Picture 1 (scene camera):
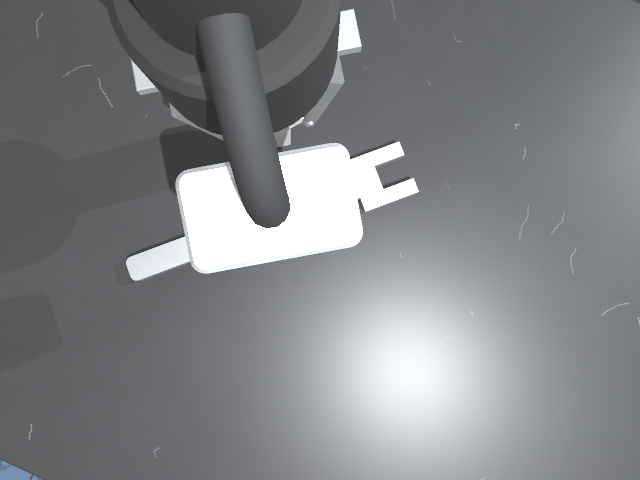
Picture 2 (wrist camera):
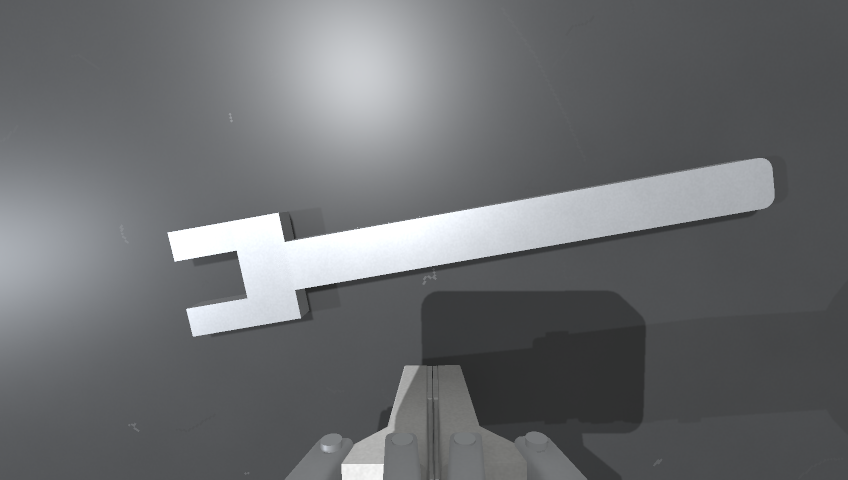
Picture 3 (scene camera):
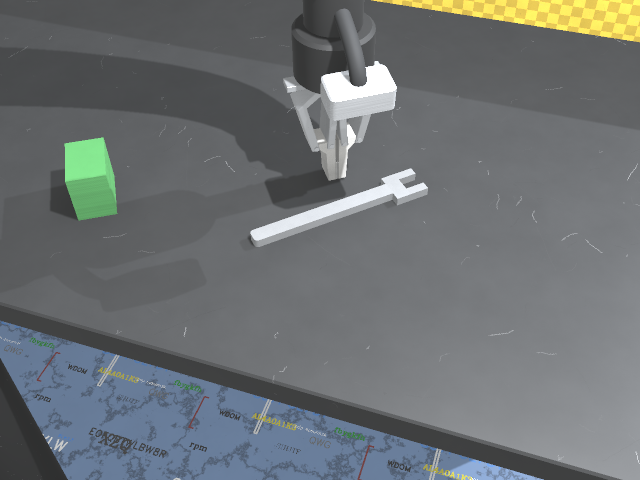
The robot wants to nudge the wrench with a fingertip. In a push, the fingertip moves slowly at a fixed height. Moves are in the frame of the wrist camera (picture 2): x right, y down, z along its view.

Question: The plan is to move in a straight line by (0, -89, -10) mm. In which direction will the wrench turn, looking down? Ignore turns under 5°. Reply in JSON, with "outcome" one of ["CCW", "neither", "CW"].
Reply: {"outcome": "CW"}
